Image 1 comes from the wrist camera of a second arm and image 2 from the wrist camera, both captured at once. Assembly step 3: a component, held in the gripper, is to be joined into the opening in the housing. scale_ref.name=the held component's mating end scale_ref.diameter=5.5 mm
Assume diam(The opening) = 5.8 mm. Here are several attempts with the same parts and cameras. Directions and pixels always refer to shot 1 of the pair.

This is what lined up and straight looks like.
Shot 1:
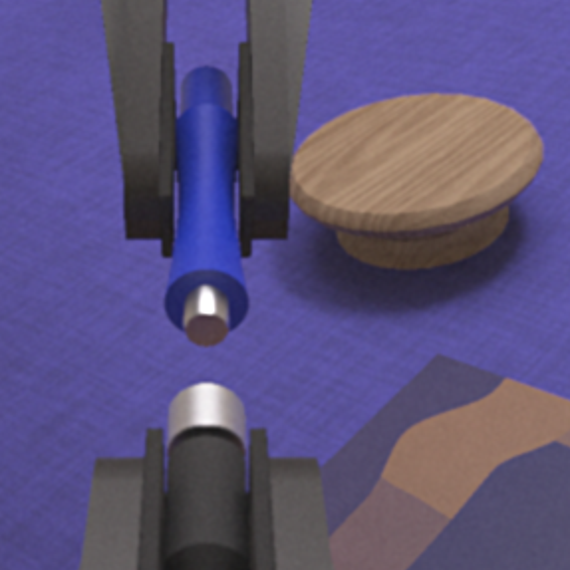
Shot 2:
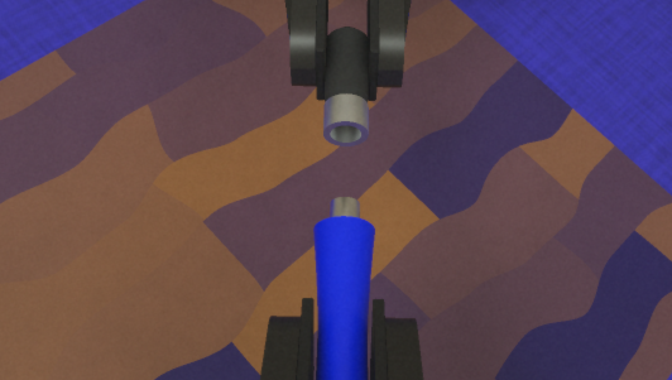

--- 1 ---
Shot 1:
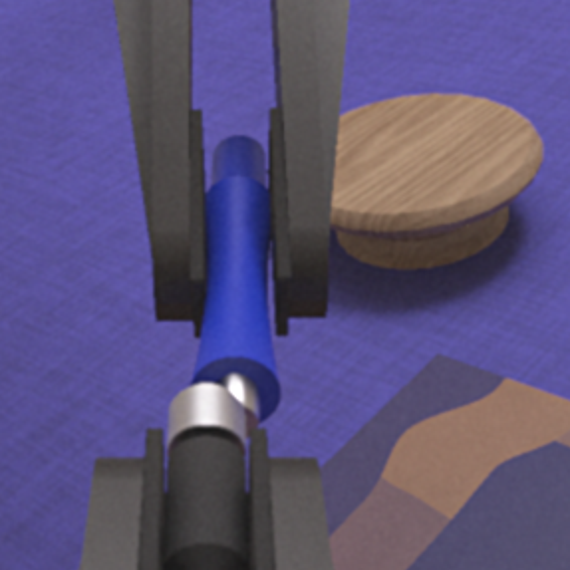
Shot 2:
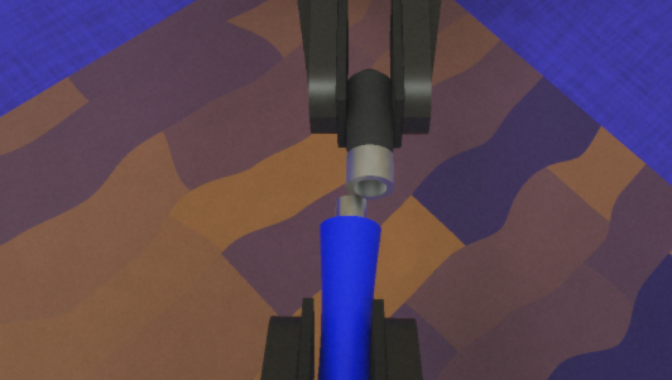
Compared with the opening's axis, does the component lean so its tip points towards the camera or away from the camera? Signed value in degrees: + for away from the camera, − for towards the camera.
-2
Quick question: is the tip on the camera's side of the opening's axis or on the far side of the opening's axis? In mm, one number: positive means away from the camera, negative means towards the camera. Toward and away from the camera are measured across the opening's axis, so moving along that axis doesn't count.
2.6
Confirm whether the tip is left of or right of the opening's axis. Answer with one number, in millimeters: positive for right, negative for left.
3.2
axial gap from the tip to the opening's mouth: 1.3 mm

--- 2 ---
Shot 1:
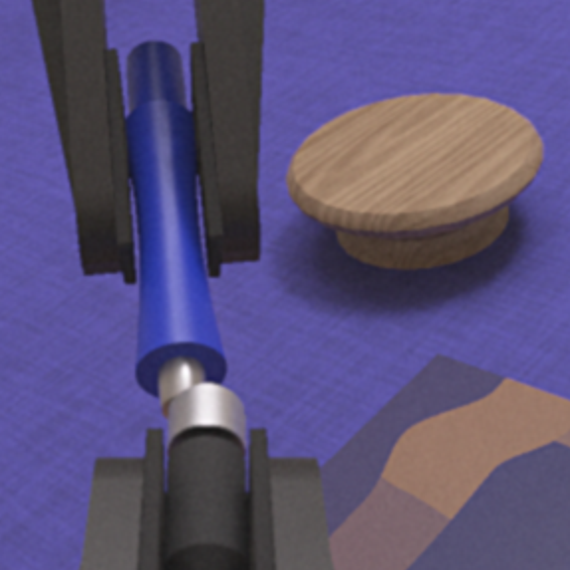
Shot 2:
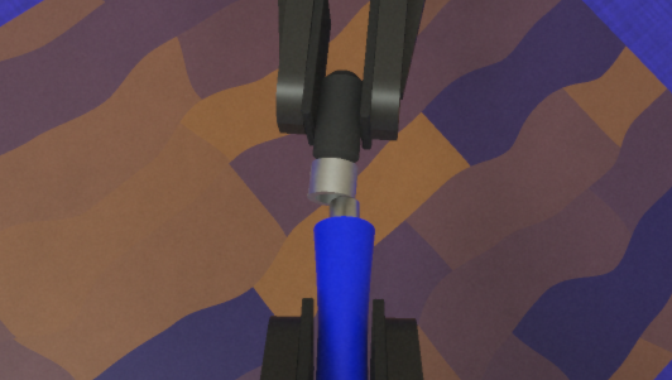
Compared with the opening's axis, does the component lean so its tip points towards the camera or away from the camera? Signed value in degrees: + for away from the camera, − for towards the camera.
11
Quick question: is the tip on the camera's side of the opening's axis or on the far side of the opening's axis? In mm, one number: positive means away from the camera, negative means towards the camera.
0.0
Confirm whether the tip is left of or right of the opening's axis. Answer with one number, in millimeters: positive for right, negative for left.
-2.4
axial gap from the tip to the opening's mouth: 0.7 mm

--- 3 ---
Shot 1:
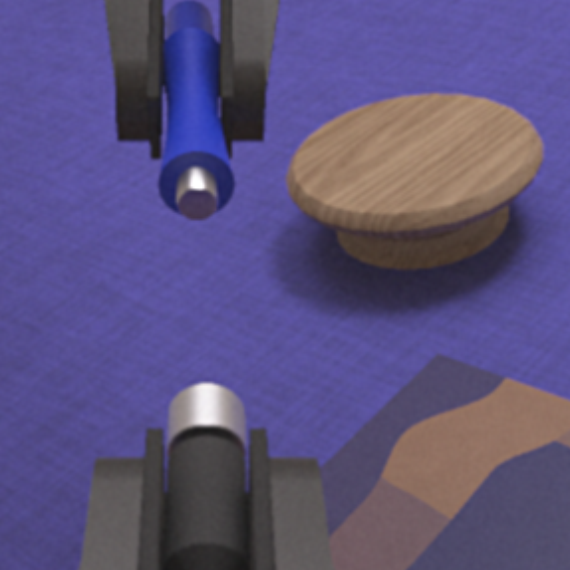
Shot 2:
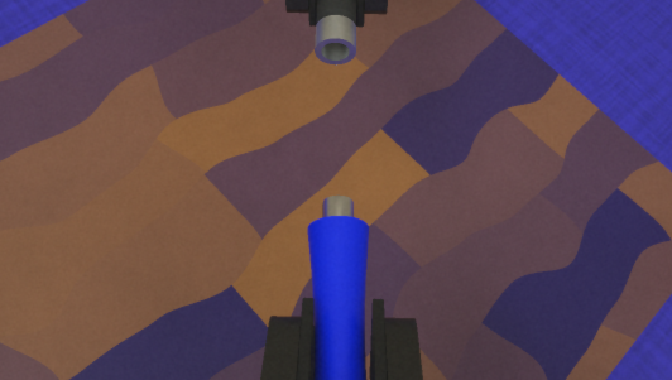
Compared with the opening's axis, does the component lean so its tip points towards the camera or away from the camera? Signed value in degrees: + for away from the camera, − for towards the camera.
-2
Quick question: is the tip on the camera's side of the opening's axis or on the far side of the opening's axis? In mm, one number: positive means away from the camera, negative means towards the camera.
-3.7
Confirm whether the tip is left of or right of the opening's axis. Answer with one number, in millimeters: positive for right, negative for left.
-1.2
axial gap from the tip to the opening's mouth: 37.2 mm

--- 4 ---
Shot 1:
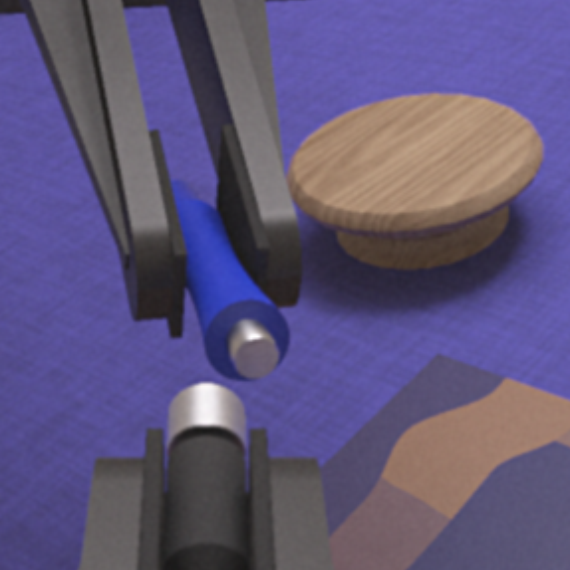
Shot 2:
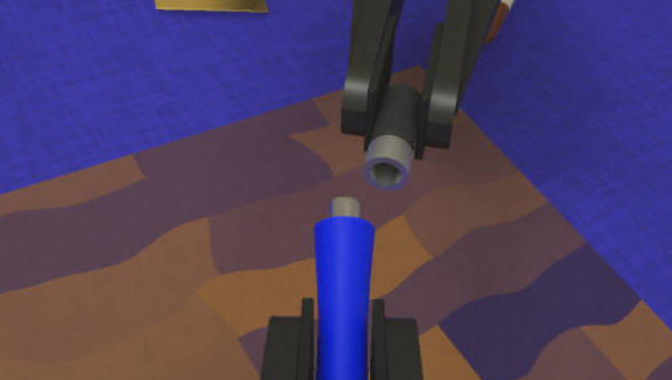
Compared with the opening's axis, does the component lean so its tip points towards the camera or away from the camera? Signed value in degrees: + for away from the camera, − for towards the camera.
-15
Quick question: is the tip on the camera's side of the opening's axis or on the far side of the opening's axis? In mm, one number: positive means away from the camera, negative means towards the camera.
0.0
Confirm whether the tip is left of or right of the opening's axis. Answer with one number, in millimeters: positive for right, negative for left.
5.9
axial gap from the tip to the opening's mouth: 9.4 mm
